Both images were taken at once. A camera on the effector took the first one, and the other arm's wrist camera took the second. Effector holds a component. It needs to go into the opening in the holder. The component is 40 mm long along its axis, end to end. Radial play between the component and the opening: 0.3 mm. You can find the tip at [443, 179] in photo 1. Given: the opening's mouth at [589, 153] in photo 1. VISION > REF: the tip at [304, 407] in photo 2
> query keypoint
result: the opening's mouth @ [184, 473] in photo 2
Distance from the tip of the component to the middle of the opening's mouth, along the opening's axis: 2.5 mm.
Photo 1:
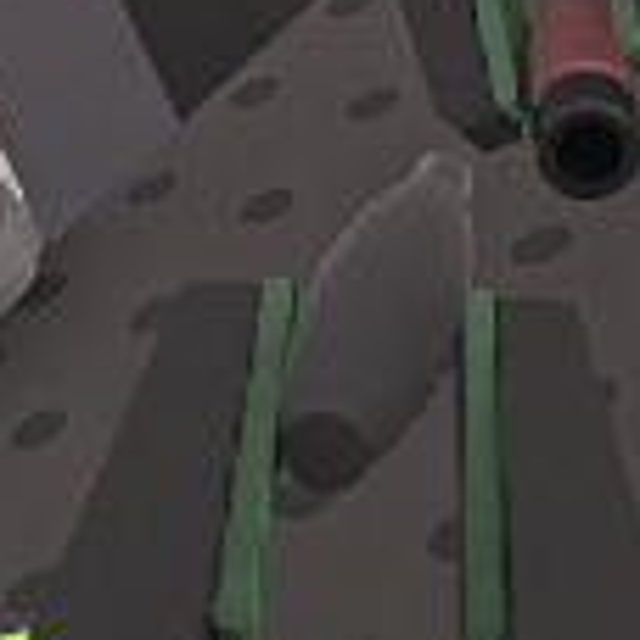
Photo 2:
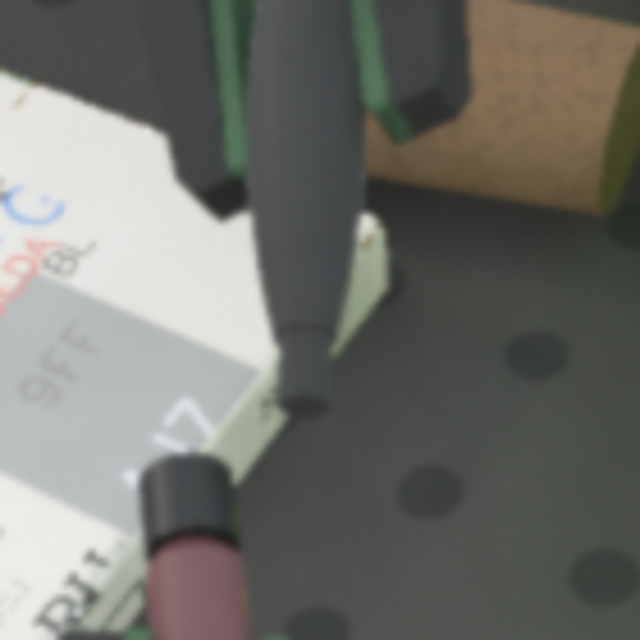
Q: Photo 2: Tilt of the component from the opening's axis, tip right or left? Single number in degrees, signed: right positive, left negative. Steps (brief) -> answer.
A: Tip at [304, 407]
30 mm back along its center line: [307, 39]
If it were straight, that would be at [262, 69]
The difference has a component of 45.9 px right
At about 13.23 px/mm, that's 45.9 / 13.23 = 3.5 mm
Its tail end leans asin(3.5 / 30) = 7° that way, so its tip points left
Final answer: -7

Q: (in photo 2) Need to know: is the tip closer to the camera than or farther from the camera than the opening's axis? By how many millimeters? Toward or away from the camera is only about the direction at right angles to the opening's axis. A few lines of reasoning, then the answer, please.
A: Photo 2: tip at [304, 407], opening at [184, 473]
Photo 1: tip at [443, 179], opening at [589, 153]
Let g be the gap along the axis, d the offset away from photo 2's camera, and s the offset to the right in photo 2
s ≈ 9.1 mm
In photo 2 it looks 3.8 mm out along the axis: 0.87 g - 0.5 d + 0.02 s = 3.8
In photo 1 it looks 0.4 mm out along the axis: 0.39 g + 0.9 d + 0.22 s = 0.4
Solving: g = 2.5 mm, d = -2.9 mm
Final answer: Closer, 2.9 mm

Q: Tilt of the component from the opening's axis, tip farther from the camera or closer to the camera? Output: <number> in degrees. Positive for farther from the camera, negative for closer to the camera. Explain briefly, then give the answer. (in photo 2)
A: Tip at [304, 407]
30 mm back along its center line: [307, 39]
If it were straight, that would be at [262, 69]
The difference has a component of 27.4 px closer to the camera
At about 9.13 px/mm, that's 27.4 / 9.13 = 3.0 mm
Its tail end leans asin(3.0 / 30) = 6° that way, so its tip points farther from the camera
Final answer: +6

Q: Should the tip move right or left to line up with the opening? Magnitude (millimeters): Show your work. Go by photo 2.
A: Tip at [304, 407], opening at [184, 473]
Gap along the axis ≈ 2.5 mm
Pushed straight in, it lands at [307, 437]
Its miss has a component of 126.4 px right
Scale that way ≈ 13.91 px/mm
Offset = 126.4 / 13.91 = 9.1 mm
Final answer: Left, 9.1 mm

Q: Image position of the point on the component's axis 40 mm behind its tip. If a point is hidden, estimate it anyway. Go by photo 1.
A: [326, 448]

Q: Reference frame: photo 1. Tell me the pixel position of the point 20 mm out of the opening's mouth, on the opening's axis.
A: [605, 285]

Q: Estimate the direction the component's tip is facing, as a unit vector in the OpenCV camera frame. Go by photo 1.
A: [0.20, -0.48, 0.86]

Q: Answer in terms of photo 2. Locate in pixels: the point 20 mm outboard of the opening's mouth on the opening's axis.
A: [162, 243]

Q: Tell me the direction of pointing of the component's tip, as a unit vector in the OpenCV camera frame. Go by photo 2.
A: [-0.03, 0.97, -0.24]

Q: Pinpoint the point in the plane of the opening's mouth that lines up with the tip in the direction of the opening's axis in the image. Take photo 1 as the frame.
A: [443, 164]
